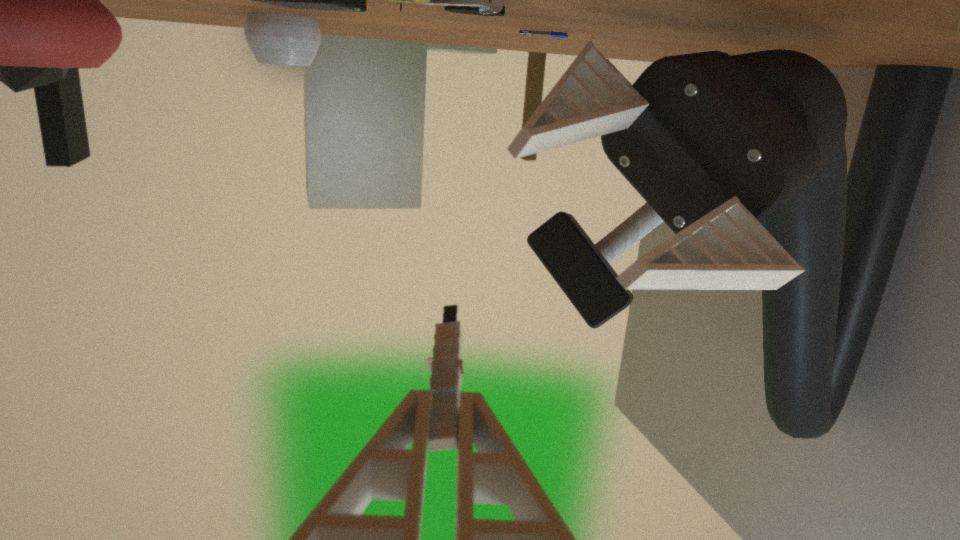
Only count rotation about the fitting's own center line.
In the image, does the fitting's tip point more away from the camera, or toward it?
Away
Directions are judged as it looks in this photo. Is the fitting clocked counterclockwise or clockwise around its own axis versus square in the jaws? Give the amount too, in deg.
Counterclockwise, 11°
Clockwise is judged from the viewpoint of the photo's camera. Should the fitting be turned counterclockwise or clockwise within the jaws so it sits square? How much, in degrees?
Clockwise, 11°
